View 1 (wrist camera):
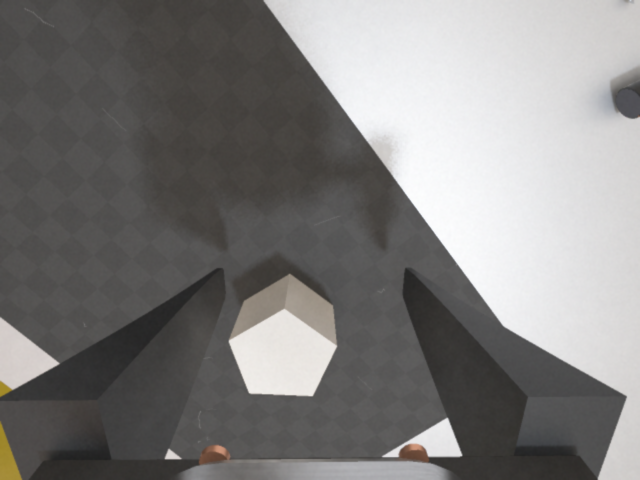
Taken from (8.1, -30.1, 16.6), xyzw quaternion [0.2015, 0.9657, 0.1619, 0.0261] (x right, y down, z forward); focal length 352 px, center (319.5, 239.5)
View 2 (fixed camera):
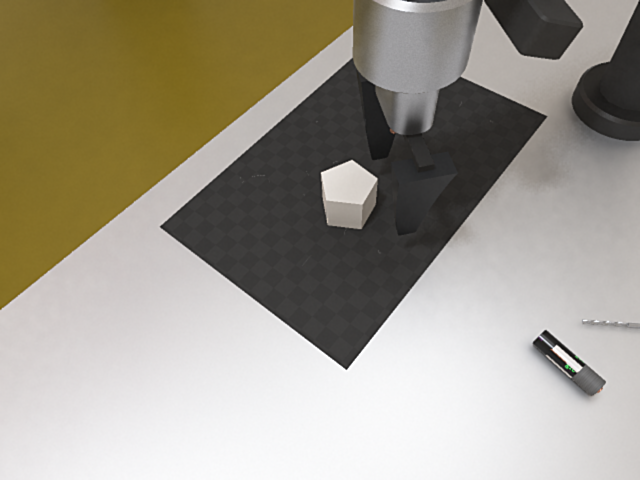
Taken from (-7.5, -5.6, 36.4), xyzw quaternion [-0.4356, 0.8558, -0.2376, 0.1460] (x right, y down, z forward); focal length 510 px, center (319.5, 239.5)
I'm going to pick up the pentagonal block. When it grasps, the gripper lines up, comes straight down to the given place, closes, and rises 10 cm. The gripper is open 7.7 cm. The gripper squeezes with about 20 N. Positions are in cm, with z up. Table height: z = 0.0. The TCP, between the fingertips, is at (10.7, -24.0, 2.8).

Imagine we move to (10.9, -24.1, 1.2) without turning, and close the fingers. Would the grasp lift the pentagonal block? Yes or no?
No
